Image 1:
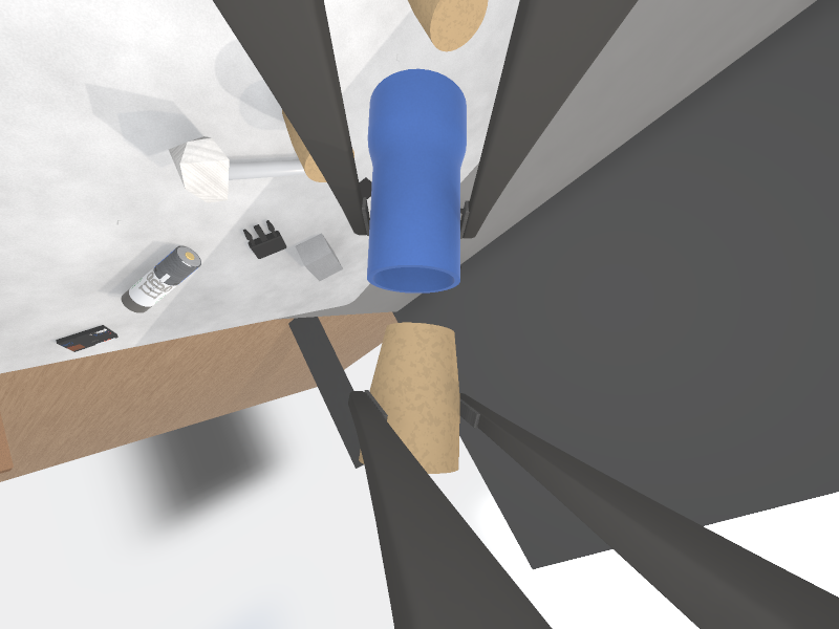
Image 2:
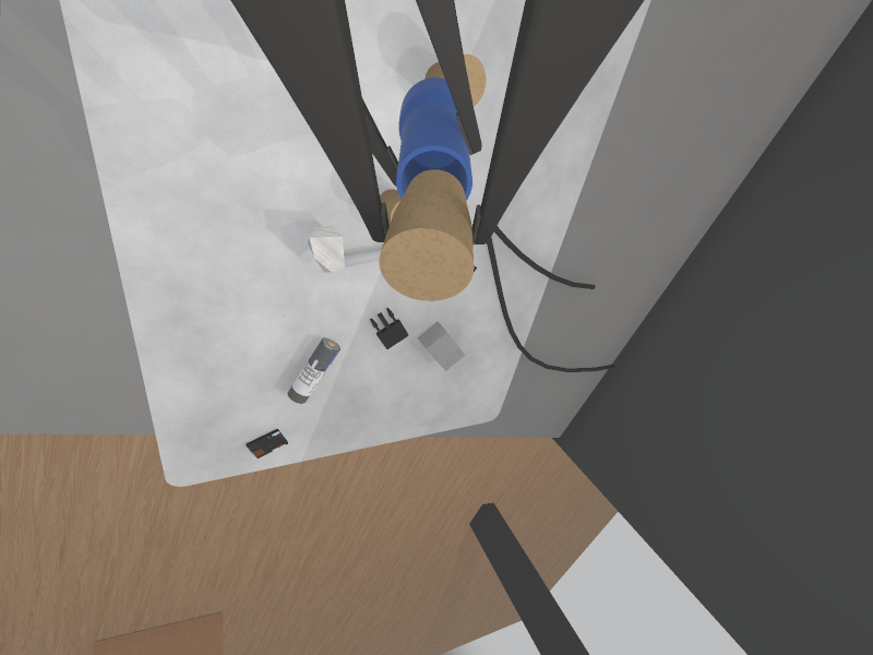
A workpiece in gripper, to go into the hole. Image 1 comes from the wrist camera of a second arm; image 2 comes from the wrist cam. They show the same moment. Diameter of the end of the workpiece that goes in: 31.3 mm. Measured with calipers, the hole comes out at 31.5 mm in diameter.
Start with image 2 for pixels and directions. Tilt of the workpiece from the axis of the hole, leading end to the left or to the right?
right
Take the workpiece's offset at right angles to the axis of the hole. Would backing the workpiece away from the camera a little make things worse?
No
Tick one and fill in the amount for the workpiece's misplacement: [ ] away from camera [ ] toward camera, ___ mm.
Toward camera, 5.3 mm
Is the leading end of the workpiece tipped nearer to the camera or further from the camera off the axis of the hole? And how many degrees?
0°
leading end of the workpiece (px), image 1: (420,330)
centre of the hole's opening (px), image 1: (413,280)
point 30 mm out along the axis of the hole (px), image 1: (411,358)
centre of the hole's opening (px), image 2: (434,184)
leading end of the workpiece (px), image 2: (435,197)
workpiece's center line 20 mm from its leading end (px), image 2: (432,225)
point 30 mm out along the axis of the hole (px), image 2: (434,221)
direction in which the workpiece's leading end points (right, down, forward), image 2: [0.07, -0.77, 0.64]
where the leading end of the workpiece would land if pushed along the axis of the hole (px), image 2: (435,173)
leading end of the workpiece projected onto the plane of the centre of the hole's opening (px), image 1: (421,277)
